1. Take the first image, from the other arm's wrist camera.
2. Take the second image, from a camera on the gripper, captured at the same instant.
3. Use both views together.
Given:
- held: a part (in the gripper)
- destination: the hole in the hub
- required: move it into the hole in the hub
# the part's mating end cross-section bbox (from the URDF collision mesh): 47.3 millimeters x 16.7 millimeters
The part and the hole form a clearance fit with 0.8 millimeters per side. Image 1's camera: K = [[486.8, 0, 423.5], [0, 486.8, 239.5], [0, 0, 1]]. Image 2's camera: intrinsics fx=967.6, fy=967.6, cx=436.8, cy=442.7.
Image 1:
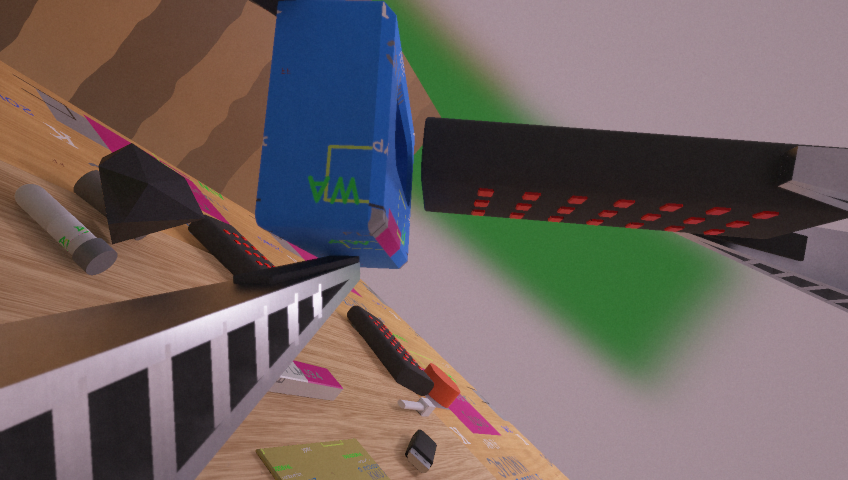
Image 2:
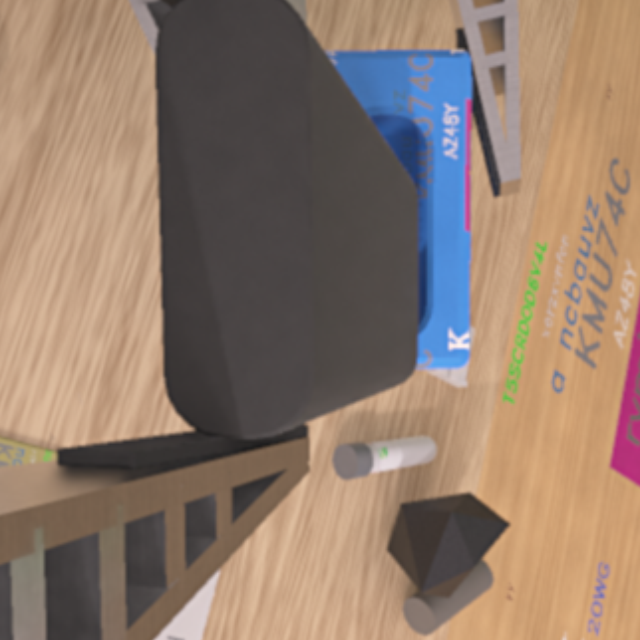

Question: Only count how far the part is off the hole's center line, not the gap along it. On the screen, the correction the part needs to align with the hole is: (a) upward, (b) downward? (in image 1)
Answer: (a) upward

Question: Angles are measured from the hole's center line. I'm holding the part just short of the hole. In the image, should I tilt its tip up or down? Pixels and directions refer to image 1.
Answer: Down

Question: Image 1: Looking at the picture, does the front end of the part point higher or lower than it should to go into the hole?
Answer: higher

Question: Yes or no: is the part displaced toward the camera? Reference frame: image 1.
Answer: No

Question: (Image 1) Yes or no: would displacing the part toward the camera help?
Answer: Yes
